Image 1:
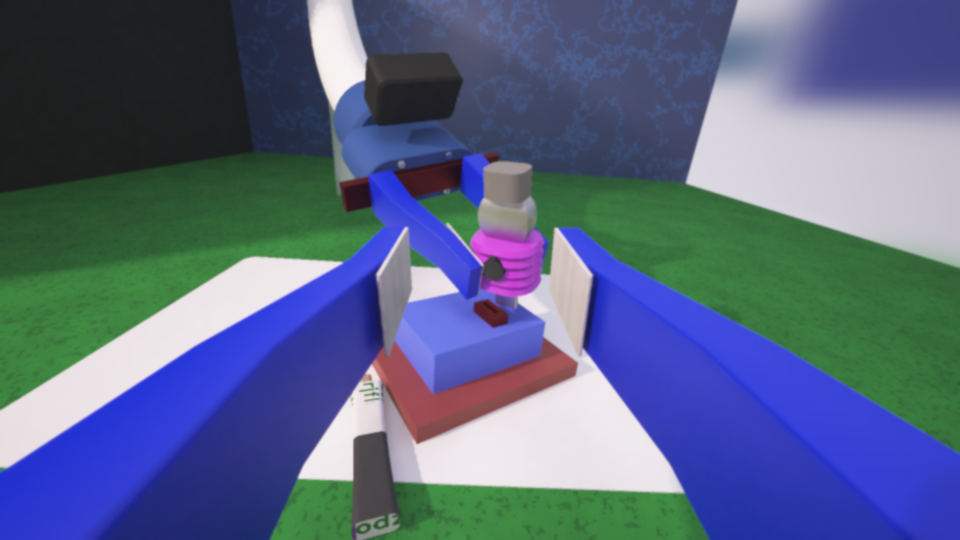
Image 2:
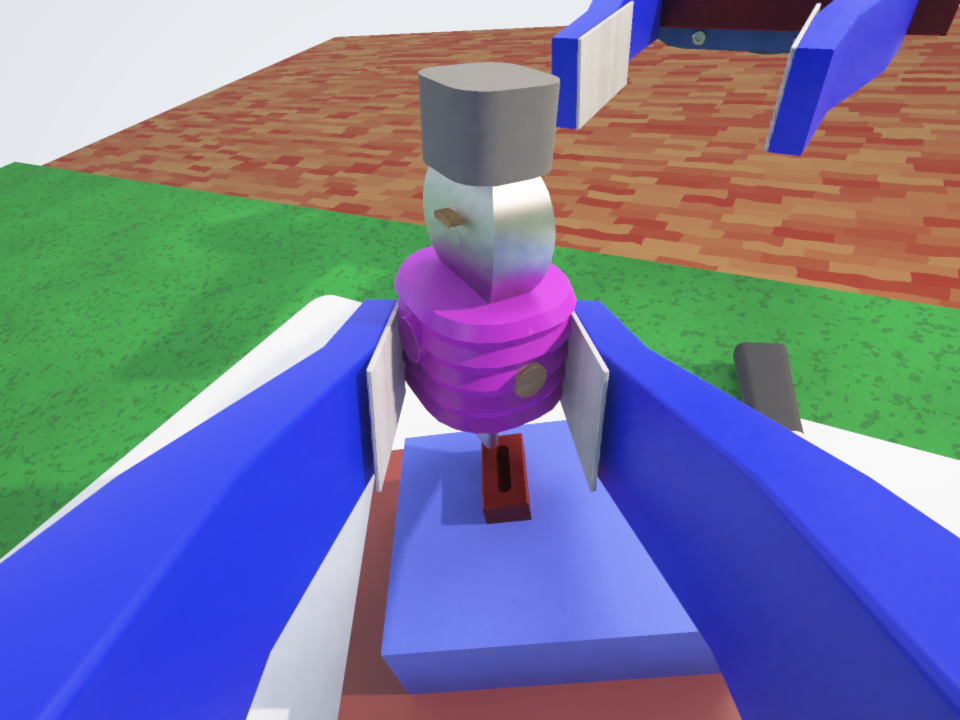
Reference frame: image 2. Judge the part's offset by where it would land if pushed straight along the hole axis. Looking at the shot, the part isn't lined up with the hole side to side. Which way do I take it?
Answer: Right

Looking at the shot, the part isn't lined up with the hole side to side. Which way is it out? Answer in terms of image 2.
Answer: Left

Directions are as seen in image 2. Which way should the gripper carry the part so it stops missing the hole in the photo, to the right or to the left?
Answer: It should carry it to the right.

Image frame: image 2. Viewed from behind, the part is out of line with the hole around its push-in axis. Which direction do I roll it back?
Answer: Clockwise

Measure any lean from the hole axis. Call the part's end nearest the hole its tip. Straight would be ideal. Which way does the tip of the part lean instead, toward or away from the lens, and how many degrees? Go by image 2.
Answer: Toward the lens, 3°

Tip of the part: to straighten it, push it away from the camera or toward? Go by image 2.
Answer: Away

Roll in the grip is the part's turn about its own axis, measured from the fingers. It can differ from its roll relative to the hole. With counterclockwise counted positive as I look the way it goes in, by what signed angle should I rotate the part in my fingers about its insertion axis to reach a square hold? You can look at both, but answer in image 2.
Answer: -30°

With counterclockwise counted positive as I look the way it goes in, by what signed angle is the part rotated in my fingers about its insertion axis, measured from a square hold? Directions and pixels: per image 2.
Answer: 30°

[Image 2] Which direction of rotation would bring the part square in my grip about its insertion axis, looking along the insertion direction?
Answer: Clockwise

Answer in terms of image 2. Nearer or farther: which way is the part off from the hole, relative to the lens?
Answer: Farther

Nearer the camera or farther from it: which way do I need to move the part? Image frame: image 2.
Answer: Nearer the camera.

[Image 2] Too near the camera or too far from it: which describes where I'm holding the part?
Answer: Too far from it.

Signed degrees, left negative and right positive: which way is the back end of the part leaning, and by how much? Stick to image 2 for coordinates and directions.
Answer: +10°
